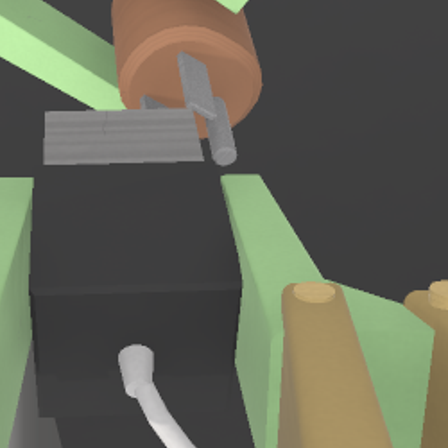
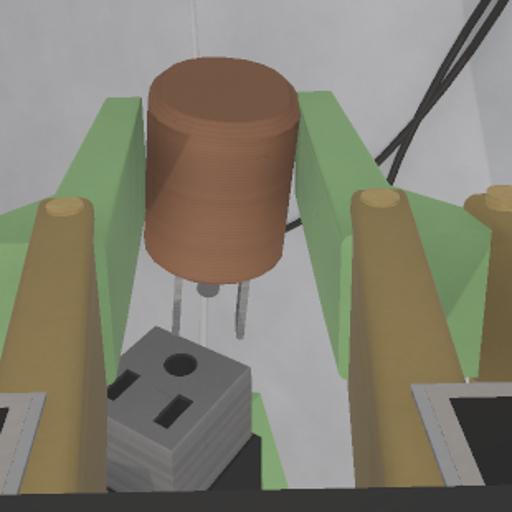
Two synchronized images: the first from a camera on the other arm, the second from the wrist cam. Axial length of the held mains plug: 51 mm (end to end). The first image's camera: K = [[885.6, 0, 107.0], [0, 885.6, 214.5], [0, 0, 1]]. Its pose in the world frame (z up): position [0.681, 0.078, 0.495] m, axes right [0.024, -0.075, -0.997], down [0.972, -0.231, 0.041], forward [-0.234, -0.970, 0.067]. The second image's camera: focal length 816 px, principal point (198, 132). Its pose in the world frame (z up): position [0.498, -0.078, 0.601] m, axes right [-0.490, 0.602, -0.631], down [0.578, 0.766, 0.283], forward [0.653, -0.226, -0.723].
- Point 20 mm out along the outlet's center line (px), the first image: (113, 108)
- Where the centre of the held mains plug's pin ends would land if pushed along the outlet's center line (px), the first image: (206, 163)
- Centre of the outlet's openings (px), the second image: (162, 381)
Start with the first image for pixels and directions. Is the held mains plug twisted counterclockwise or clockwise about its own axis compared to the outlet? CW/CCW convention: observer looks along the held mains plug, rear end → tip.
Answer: Counterclockwise
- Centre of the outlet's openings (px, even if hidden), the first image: (118, 163)
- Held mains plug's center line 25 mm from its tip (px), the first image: (187, 71)
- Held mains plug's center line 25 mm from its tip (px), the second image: (215, 210)
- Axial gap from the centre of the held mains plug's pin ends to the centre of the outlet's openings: 6 mm
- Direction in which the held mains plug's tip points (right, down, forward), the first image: [0.05, 0.70, -0.71]
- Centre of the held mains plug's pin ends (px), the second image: (207, 310)
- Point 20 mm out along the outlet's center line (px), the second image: (157, 297)
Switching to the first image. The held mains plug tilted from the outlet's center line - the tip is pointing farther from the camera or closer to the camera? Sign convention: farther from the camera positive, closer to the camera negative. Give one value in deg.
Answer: 6
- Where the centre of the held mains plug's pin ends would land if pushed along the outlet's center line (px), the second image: (208, 334)
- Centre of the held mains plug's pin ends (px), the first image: (202, 146)
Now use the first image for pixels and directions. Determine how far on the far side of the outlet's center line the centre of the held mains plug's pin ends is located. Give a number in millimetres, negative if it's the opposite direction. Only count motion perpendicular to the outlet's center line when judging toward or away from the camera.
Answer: 3
